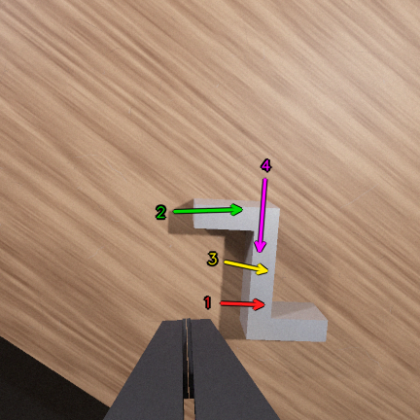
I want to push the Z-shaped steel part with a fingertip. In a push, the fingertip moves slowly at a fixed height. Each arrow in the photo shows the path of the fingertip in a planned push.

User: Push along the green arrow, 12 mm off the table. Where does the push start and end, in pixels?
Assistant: From (174, 211) to (240, 209)

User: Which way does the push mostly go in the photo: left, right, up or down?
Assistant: right

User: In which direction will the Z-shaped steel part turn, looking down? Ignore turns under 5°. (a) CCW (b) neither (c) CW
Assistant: c
